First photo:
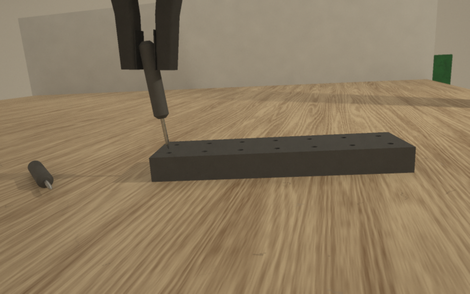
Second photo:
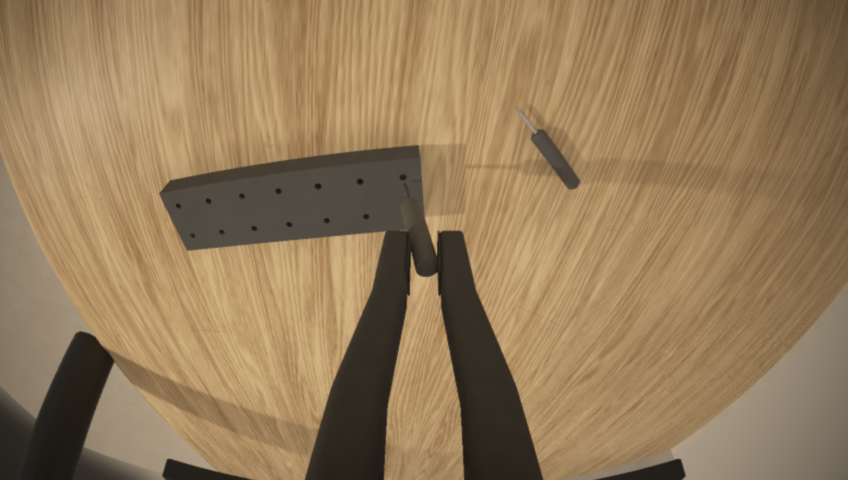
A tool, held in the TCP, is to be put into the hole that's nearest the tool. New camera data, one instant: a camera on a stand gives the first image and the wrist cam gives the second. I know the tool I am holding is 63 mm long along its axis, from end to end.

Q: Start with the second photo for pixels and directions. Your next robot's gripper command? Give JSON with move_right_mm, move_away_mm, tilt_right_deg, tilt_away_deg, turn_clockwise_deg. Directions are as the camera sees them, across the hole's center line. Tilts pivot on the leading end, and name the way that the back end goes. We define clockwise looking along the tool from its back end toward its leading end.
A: {"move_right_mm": -0.4, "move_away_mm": -2.0, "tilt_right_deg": -6, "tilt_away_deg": 0, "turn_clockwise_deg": 0}
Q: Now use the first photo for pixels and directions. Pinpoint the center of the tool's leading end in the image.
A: (168, 149)
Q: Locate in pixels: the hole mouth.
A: (168, 152)
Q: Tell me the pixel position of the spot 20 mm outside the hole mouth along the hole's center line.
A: (165, 119)
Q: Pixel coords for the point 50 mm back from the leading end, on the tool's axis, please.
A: (150, 64)
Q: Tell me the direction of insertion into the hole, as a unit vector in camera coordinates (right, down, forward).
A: [0.06, 0.97, 0.23]
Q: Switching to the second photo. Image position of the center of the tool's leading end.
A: (404, 182)
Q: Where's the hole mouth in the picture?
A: (403, 177)
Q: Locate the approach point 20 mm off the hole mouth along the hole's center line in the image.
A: (404, 199)
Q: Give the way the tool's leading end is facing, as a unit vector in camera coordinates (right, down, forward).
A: [-0.18, -0.62, 0.76]
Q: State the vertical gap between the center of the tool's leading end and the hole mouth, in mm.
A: 2 mm
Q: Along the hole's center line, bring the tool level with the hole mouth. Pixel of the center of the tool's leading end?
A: (404, 181)
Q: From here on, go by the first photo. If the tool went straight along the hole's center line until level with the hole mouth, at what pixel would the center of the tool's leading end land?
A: (169, 152)
